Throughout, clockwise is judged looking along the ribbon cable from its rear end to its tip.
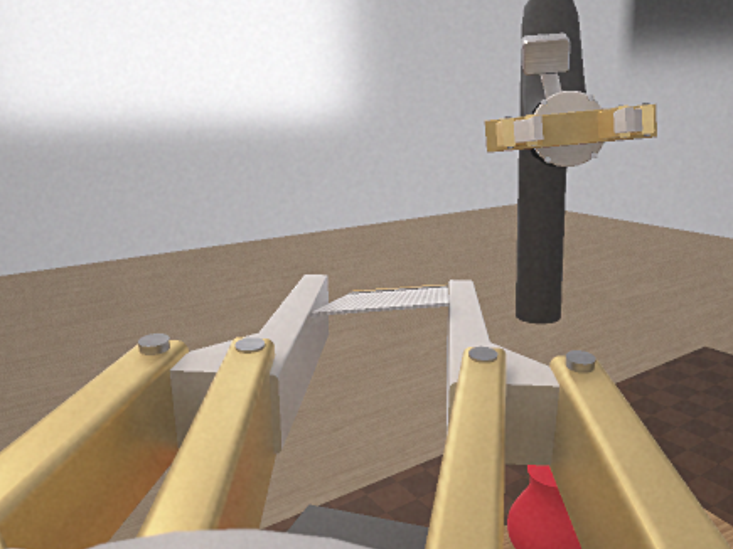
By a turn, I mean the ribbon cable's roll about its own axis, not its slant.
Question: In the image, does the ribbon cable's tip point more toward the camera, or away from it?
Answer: away
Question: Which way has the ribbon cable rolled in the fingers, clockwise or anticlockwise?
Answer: anticlockwise
